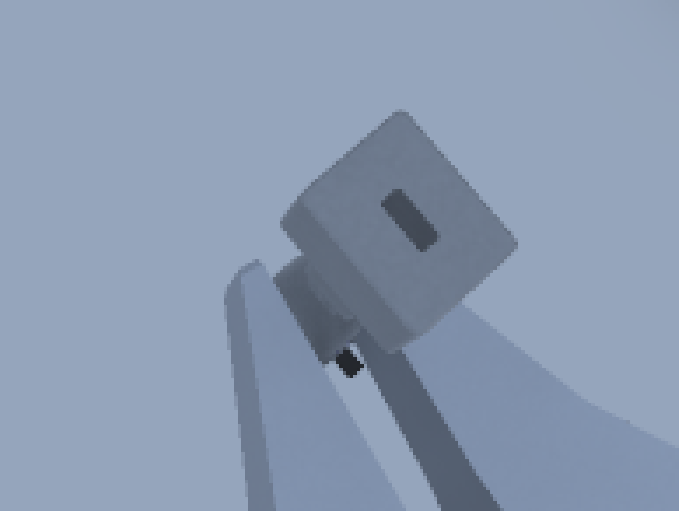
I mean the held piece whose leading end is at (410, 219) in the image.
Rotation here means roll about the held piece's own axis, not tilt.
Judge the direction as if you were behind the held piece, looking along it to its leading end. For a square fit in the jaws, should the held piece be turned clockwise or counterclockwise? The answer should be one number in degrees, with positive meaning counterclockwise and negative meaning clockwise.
+11
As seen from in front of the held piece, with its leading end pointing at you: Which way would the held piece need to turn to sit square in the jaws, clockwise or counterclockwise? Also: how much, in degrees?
11 deg clockwise
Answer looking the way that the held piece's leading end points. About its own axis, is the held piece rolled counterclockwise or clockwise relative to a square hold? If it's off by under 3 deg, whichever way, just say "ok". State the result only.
Clockwise
